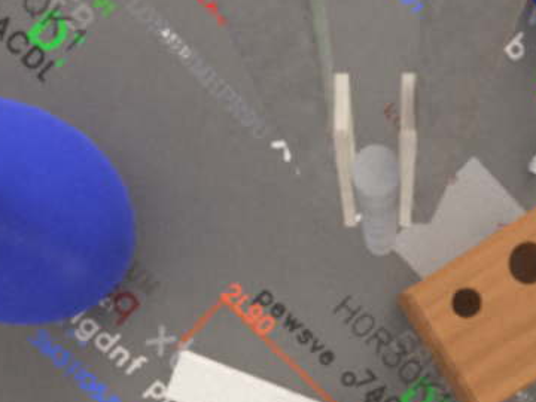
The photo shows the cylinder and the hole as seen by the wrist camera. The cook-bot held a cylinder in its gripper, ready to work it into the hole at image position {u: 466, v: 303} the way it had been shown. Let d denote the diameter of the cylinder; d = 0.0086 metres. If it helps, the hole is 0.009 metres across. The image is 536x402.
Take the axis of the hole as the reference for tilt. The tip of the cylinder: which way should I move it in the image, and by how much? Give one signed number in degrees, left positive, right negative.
4°

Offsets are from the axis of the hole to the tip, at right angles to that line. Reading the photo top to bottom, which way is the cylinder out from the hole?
Toward the top

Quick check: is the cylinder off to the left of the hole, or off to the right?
It's off to the left.
